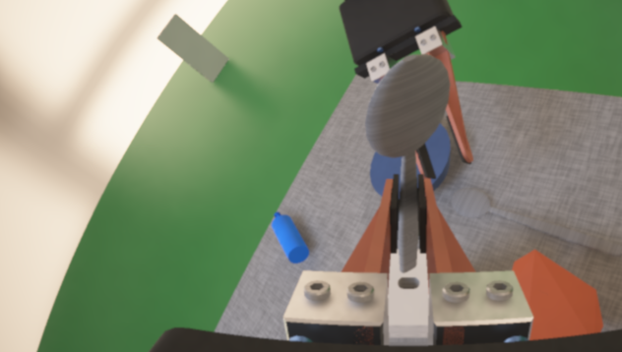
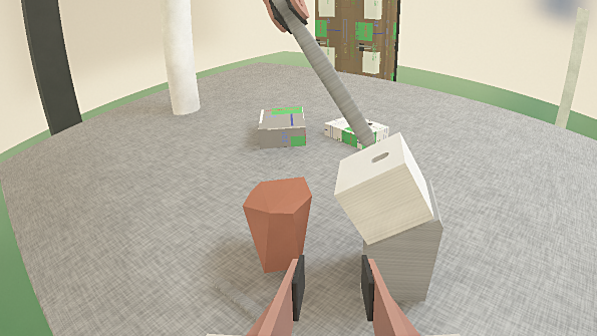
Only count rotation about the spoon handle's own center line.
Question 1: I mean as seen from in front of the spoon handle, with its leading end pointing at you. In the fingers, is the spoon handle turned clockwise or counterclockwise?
clockwise
